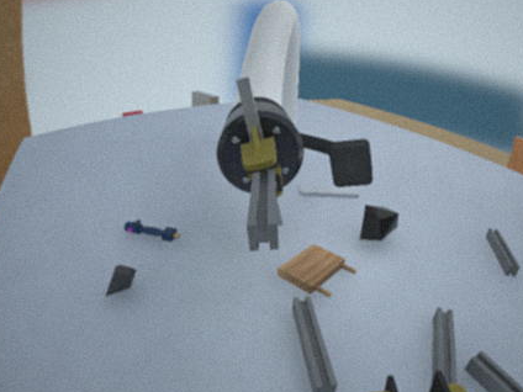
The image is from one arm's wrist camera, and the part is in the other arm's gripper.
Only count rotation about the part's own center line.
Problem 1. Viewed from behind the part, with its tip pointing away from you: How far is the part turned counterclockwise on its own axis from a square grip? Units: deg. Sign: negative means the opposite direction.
+9
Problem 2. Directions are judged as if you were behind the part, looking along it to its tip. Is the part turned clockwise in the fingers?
No
